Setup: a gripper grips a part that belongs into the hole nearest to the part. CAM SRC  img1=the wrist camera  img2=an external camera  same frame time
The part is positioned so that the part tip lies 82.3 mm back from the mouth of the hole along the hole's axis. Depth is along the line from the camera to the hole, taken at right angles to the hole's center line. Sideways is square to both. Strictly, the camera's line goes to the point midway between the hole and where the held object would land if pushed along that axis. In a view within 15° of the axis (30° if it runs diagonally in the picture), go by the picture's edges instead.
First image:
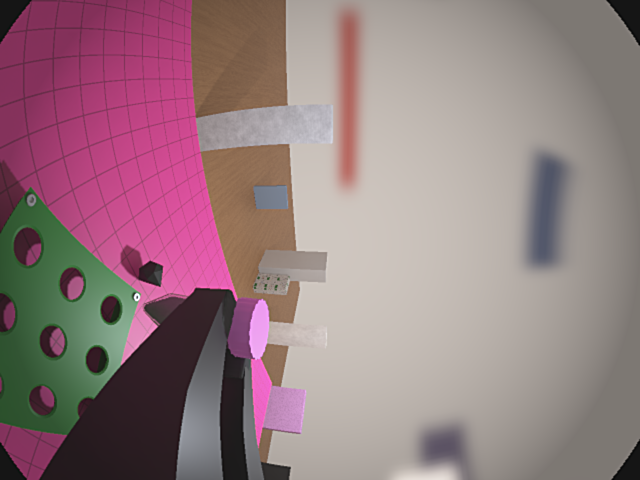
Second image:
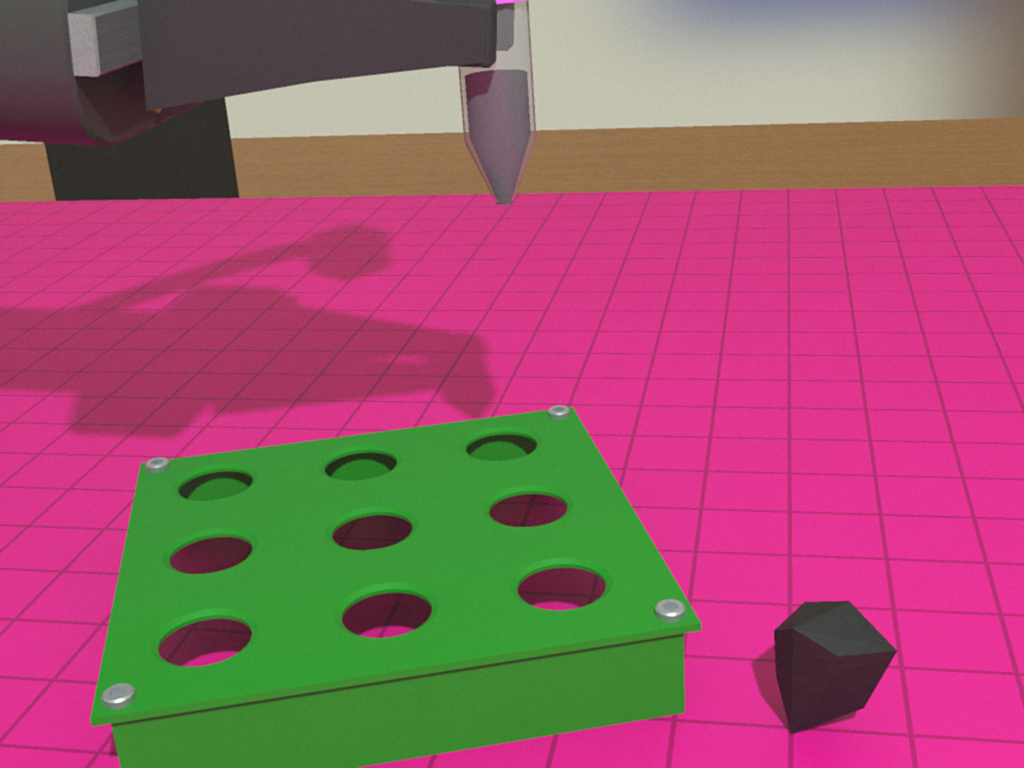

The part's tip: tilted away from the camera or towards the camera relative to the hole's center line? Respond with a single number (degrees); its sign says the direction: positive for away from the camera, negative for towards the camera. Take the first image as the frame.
0
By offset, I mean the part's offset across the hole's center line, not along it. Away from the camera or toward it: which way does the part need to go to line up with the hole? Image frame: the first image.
away
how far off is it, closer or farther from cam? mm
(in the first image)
closer, 1.7 mm
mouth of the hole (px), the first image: [72, 283]
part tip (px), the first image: [145, 307]
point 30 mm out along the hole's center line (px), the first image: [92, 291]
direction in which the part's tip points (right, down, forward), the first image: [-1.00, -0.03, 0.08]
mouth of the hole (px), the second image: [527, 505]
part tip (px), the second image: [504, 202]
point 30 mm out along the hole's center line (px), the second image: [521, 401]
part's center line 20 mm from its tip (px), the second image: [499, 120]
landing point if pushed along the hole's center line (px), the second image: [524, 503]
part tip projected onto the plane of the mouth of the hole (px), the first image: [70, 283]
